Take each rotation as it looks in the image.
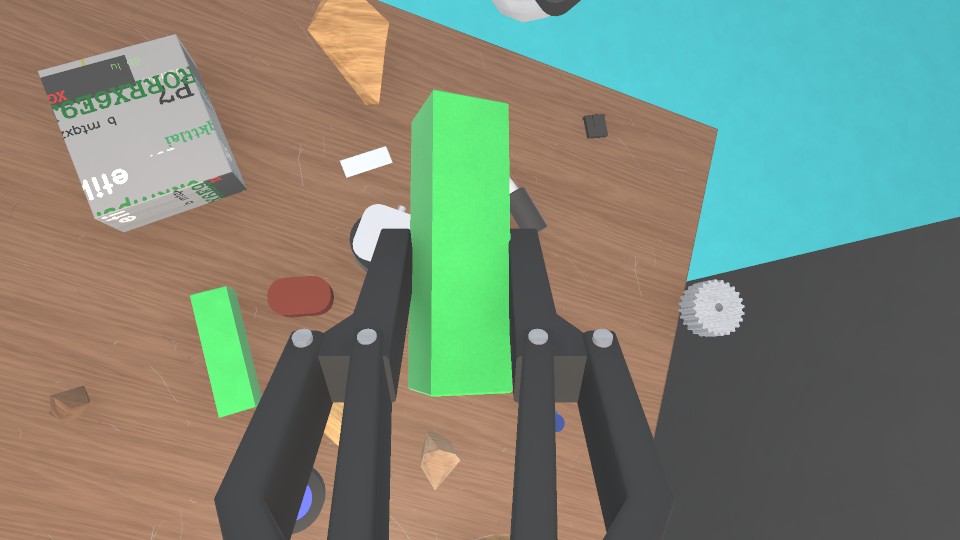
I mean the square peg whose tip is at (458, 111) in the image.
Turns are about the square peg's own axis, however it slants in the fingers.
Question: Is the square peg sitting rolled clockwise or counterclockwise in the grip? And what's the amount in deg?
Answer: clockwise, 22 deg
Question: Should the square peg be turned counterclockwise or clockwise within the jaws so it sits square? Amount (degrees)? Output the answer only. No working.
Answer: counterclockwise, 22 deg
